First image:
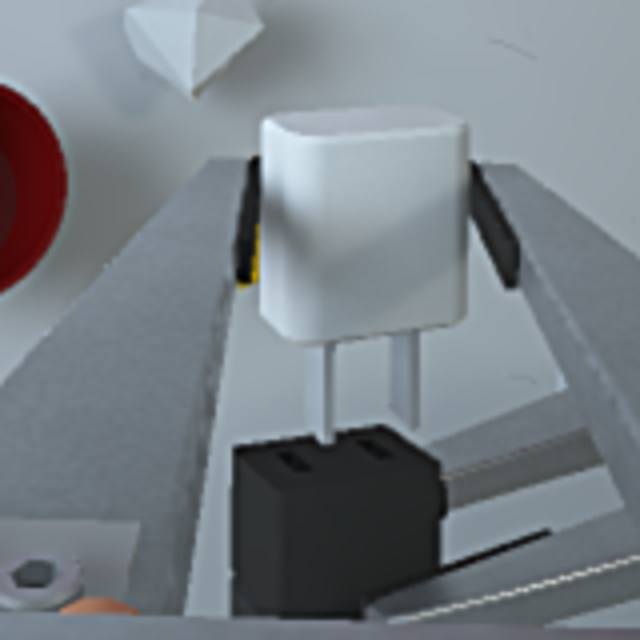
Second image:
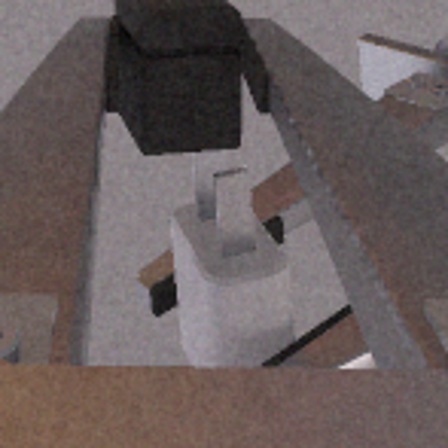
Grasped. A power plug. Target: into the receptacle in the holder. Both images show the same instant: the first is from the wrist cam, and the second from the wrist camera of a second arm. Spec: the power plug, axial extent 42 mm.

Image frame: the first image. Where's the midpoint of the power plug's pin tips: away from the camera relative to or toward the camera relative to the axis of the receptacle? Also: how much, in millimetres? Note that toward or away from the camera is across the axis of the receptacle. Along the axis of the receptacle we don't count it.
Toward, 7.6 mm
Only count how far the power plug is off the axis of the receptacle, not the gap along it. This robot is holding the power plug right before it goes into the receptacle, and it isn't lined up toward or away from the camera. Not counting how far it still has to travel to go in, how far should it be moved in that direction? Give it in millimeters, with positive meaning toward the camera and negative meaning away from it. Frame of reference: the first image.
-7.6 mm
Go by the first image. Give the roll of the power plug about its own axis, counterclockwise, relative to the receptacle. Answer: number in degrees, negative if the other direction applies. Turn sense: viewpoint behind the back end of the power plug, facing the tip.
-2
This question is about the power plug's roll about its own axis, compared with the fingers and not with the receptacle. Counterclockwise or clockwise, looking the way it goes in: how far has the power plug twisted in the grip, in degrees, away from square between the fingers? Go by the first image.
counterclockwise, 22 degrees
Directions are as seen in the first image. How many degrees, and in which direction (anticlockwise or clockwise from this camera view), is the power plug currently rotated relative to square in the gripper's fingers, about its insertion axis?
22°, anticlockwise
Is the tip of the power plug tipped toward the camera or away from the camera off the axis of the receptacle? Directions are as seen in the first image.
Away
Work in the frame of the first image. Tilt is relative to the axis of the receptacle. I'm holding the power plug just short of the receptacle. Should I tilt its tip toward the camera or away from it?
Toward the camera.
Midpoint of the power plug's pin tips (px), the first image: [362, 427]
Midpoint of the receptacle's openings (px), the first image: [335, 455]
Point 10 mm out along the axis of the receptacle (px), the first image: [335, 380]
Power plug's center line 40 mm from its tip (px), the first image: [365, 132]
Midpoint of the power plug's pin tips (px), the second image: [218, 155]
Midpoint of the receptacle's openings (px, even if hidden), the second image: [174, 124]
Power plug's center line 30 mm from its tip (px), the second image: [232, 311]
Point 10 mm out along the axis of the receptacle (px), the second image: [173, 179]
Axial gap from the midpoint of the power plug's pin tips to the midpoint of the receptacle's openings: 6.3 mm
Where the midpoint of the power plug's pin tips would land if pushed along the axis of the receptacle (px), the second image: [218, 121]
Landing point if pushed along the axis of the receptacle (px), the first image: [362, 477]
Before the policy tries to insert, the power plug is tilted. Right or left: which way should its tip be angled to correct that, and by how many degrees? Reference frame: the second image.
Right, 6 degrees
